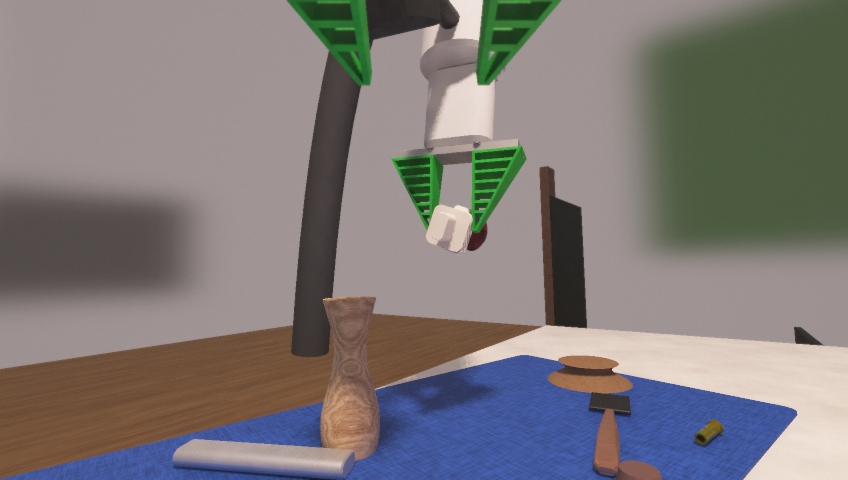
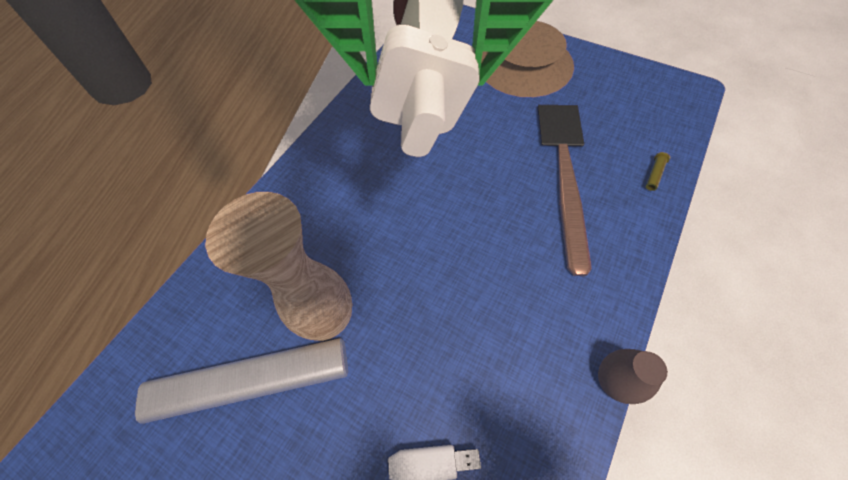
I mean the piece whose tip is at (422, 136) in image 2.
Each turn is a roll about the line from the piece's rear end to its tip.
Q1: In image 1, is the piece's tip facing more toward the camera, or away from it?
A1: toward

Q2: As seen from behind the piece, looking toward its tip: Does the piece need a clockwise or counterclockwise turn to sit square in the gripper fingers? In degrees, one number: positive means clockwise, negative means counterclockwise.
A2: 19
